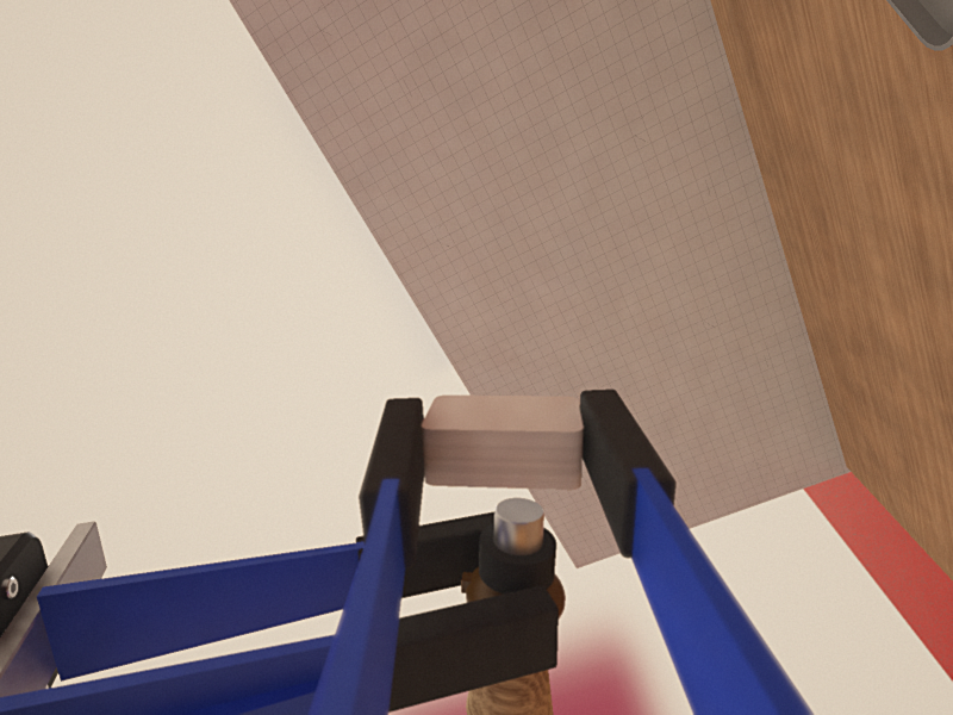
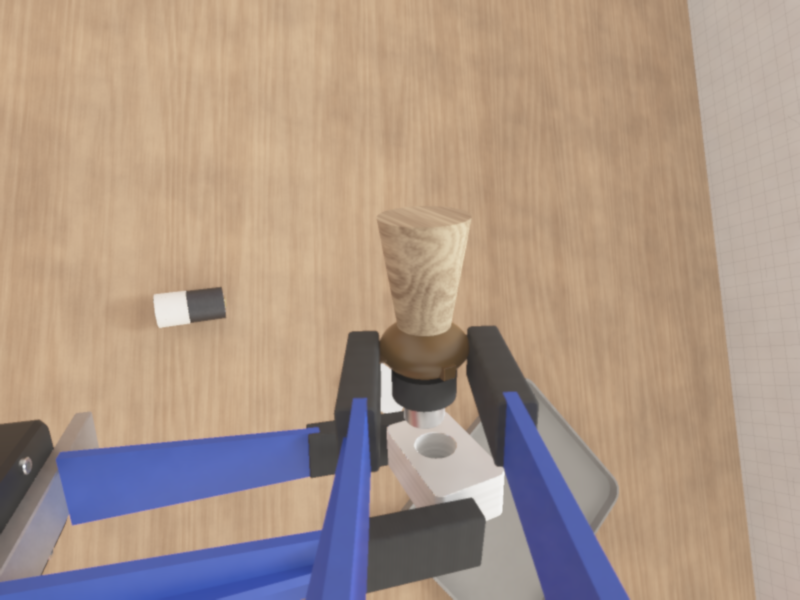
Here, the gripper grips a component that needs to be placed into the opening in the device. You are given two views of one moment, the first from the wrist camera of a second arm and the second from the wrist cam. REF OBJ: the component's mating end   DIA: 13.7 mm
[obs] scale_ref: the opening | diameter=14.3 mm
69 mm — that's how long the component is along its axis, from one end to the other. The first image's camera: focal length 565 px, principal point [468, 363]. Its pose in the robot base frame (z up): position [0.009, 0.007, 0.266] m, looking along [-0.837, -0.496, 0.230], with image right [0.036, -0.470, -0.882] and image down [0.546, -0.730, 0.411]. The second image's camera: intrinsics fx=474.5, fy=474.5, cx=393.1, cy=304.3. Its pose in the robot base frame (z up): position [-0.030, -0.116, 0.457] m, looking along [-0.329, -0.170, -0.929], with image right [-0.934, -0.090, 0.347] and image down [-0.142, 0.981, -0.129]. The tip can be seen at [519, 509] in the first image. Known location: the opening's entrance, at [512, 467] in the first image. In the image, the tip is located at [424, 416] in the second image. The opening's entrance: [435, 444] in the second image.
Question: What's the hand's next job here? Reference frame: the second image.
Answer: Tilt the component's rear end 3 degrees away from the camera, pivoting on its tip. Move the component 4 mm right. Then guide it straight in.
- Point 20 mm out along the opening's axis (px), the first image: [512, 530]
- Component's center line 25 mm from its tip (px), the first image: [515, 586]
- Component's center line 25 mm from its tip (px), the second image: [423, 352]
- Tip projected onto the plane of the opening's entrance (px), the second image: [424, 444]
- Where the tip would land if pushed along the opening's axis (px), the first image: [519, 473]
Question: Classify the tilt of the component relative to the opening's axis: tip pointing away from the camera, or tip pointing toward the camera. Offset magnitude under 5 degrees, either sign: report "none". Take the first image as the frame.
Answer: none
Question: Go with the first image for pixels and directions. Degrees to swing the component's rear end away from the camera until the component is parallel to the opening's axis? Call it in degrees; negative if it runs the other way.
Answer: 0
